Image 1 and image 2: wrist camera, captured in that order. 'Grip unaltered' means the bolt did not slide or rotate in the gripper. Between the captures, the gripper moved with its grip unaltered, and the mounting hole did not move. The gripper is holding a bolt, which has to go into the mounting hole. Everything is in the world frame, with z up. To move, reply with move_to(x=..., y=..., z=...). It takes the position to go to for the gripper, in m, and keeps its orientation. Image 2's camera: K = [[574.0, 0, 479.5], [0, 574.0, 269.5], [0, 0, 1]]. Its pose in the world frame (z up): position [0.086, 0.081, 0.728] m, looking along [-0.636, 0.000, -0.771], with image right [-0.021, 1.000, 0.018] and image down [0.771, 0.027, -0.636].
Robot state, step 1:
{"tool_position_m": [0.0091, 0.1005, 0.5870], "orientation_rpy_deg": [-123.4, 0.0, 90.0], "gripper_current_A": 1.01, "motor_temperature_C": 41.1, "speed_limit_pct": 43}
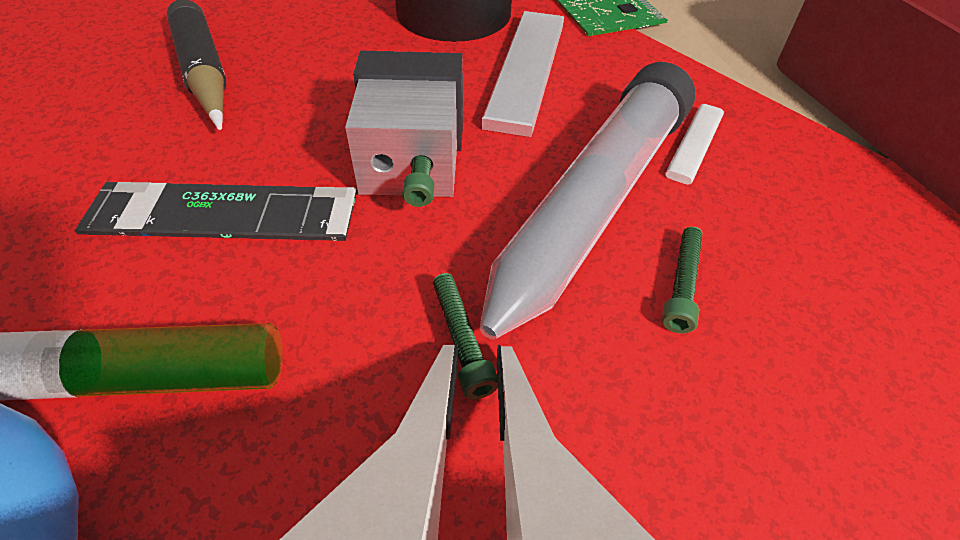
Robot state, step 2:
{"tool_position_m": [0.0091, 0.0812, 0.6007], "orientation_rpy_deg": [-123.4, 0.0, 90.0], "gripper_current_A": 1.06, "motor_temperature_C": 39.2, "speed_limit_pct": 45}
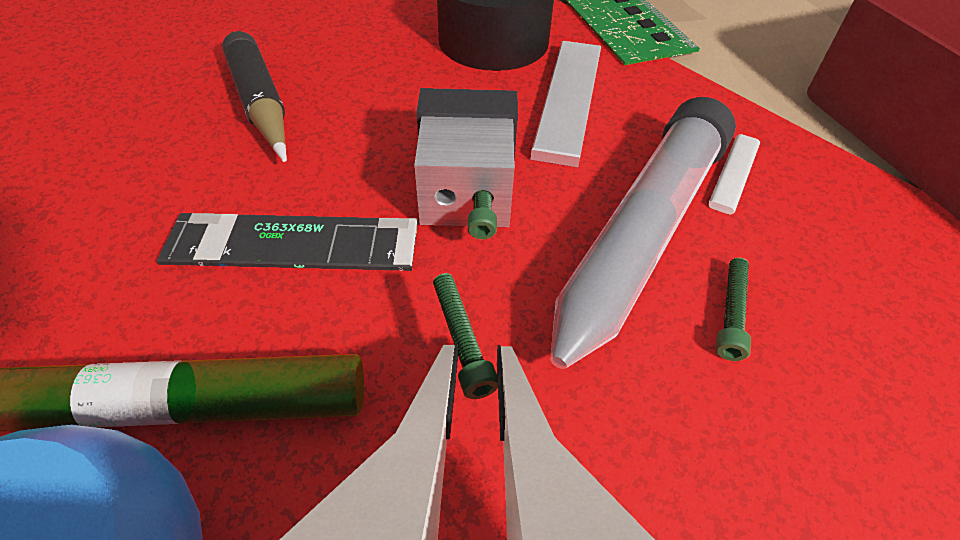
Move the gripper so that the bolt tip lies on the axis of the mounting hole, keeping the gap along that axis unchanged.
move_to(x=0.0091, y=0.0795, z=0.5954)

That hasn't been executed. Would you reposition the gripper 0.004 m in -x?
move_to(x=0.0051, y=0.0812, z=0.6007)
